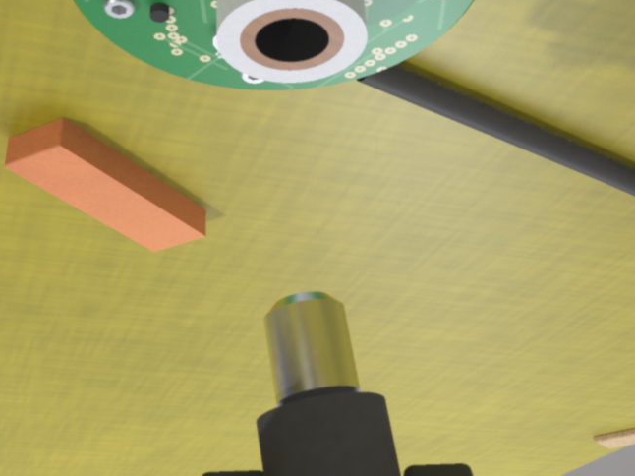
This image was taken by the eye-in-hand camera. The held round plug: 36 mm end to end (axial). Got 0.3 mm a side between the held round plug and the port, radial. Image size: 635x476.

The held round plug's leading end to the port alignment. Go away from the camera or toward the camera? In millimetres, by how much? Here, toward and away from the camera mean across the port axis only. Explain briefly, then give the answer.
Tip at [301, 301], port at [292, 40]
Gap along the axis ≈ 40.7 mm
Pushed straight in, it lands at [292, 45]
Its miss has a component of 5.3 px away from the camera
Scale that way ≈ 3.94 px/mm
Offset = 5.3 / 3.94 = 1.3 mm
So: toward, 1.3 mm
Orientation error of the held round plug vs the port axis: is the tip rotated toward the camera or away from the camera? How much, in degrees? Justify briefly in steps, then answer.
If it were straight, the held round plug would be seen about 68° from end-on
It's seen about 72° from end-on
Its back end leans 72 - 68 = 4° away from the camera, so its tip points toward the camera
So: toward, 4°
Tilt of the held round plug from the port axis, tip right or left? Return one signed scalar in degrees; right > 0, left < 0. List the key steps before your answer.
Tip at [301, 301]
20 mm back along its center line: [329, 461]
If it were straight, that would be at [307, 462]
The difference has a component of 21.9 px right
At about 8.42 px/mm, that's 21.9 / 8.42 = 2.6 mm
Its back end leans asin(2.6 / 20) = 7° that way, so its tip points left
So: -7
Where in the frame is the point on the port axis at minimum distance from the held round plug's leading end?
[301, 297]
